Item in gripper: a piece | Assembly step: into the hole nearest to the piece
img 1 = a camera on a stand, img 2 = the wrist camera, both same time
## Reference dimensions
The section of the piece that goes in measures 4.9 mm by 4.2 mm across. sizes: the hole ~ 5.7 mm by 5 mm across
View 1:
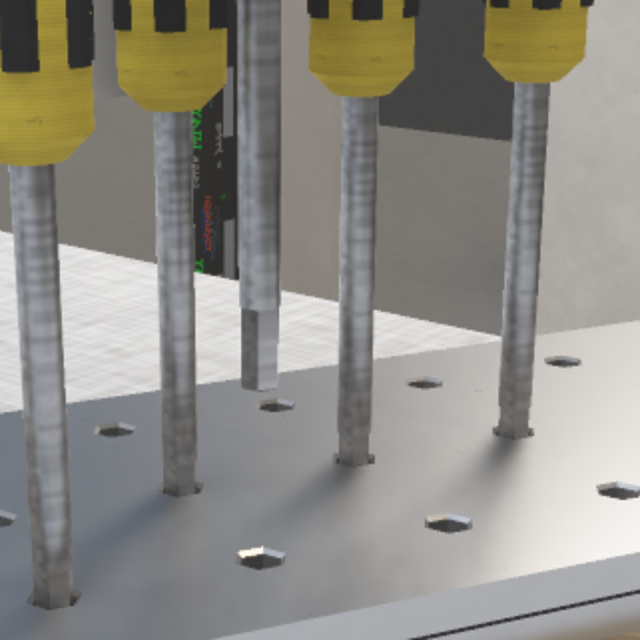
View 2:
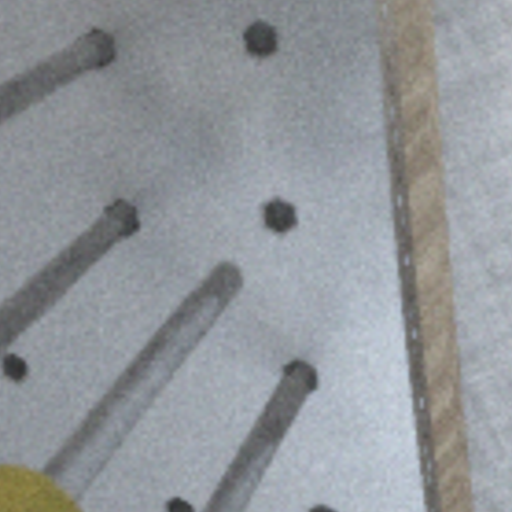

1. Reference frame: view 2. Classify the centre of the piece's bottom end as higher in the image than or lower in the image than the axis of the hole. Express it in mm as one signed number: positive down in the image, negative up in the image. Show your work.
Tip at [228, 275], hole at [278, 217]
Gap along the axis ≈ 22.3 mm
Pushed straight in, it lands at [277, 217]
Its miss has a component of 0.2 px up in the image
Scale that way ≈ 6.33 px/mm
Offset = 0.2 / 6.33 = 0.0 mm
Final answer: 0.0
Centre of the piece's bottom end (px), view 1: [260, 386]
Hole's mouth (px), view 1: [260, 558]
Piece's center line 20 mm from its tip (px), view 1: [259, 220]
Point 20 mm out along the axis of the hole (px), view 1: [260, 405]
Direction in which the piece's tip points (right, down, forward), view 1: [0.01, 0.93, 0.36]
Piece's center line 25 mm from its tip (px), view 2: [159, 359]
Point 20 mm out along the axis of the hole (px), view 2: [234, 269]
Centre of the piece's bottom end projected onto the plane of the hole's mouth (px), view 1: [260, 558]
